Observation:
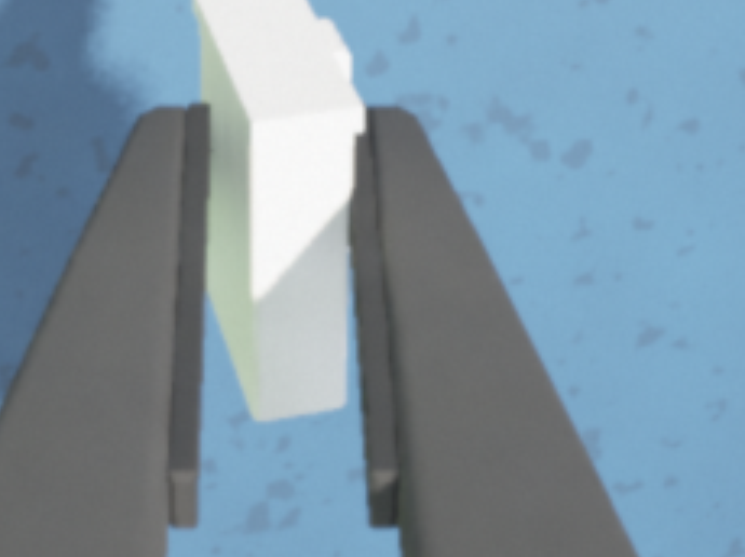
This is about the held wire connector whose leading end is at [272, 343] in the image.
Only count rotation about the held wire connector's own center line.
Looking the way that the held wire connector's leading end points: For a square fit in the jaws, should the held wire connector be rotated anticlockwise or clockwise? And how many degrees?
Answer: Clockwise, 14 deg

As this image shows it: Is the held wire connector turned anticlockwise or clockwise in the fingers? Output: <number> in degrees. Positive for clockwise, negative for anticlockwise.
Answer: -14

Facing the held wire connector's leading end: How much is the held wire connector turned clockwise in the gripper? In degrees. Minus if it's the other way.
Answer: 14

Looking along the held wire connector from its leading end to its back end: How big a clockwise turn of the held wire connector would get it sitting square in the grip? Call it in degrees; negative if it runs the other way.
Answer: -14
